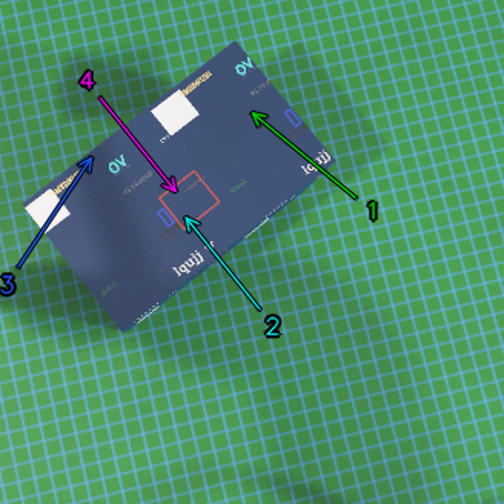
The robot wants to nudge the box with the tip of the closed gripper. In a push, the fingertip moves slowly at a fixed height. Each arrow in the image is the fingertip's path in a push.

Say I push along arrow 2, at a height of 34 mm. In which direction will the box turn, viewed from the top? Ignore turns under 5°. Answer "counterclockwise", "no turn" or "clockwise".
no turn
